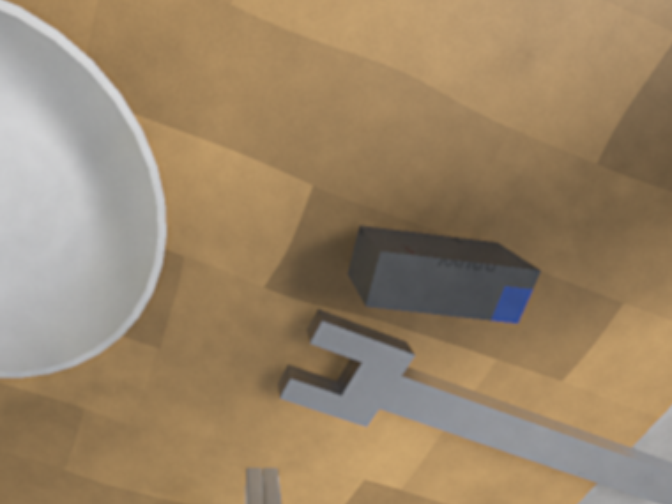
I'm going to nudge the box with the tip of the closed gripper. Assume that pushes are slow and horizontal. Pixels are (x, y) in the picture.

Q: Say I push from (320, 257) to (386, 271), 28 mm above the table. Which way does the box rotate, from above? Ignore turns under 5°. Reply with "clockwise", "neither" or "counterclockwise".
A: neither
